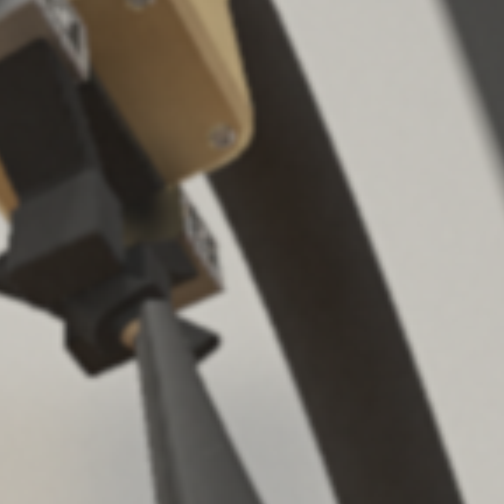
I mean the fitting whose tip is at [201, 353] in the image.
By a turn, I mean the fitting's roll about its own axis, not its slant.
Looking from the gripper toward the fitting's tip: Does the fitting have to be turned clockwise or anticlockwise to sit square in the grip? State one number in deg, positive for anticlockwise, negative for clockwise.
-13

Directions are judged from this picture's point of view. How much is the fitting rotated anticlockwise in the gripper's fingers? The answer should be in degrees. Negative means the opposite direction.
-13

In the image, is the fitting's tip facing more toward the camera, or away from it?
Toward

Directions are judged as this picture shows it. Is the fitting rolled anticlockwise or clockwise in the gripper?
Clockwise

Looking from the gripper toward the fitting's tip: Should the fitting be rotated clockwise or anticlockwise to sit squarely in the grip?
Clockwise
